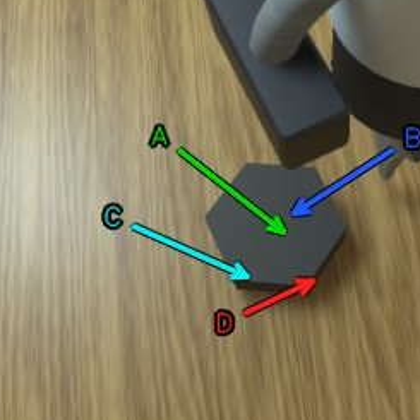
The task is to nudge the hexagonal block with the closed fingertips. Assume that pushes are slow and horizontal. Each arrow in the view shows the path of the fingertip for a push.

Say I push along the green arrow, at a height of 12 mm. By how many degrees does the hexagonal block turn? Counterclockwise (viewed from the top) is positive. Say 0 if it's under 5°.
0
